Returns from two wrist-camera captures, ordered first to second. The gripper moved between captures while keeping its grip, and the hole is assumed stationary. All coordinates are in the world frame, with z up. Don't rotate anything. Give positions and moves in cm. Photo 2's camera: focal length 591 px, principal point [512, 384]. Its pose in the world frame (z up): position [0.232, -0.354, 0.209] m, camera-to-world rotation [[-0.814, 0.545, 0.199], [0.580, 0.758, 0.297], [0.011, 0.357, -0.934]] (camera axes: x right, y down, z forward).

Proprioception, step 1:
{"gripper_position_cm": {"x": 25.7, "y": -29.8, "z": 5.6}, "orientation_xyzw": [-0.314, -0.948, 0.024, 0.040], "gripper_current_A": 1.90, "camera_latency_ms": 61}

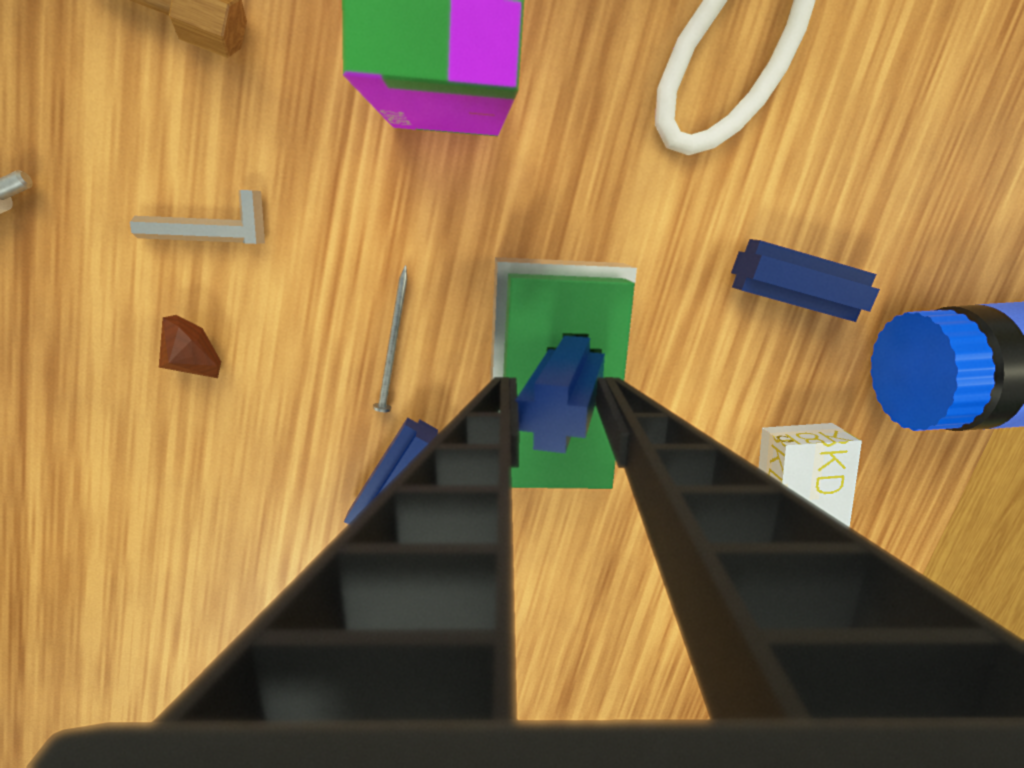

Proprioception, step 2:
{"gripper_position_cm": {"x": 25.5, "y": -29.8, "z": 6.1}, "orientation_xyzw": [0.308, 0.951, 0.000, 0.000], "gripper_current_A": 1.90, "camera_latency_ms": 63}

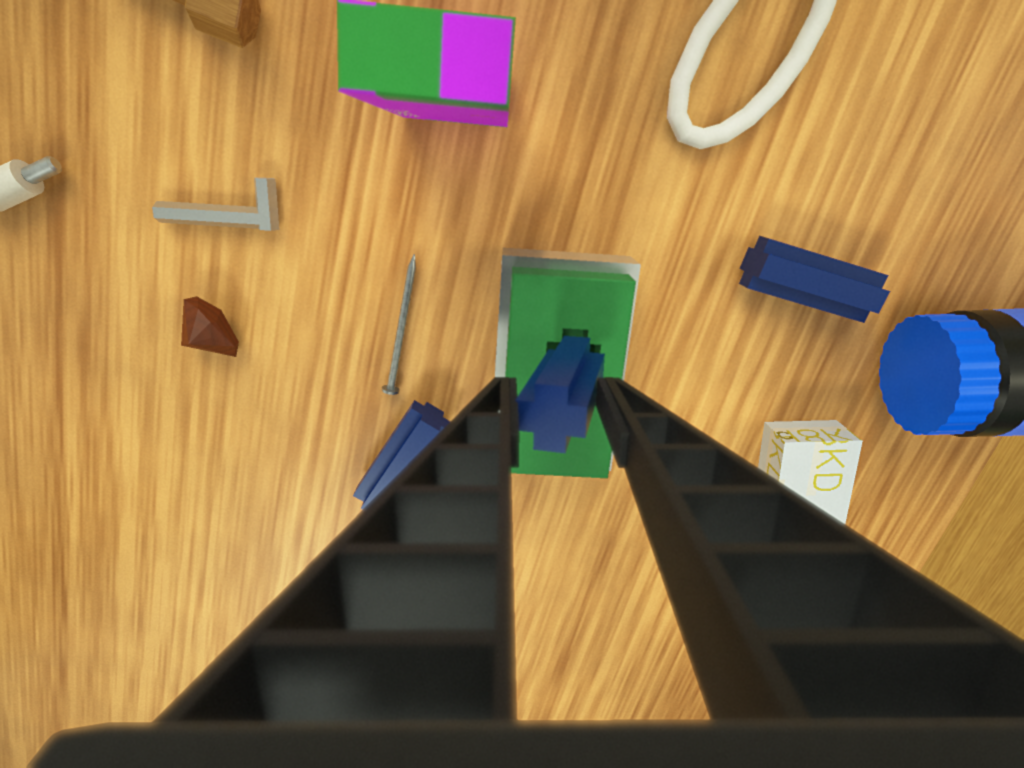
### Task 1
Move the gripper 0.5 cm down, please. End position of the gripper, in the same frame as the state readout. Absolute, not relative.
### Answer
{"x": 25.5, "y": -29.8, "z": 5.6}

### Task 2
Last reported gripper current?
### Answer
1.90 A

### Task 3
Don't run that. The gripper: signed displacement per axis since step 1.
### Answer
{"x": -0.2, "y": 0.0, "z": 0.5}
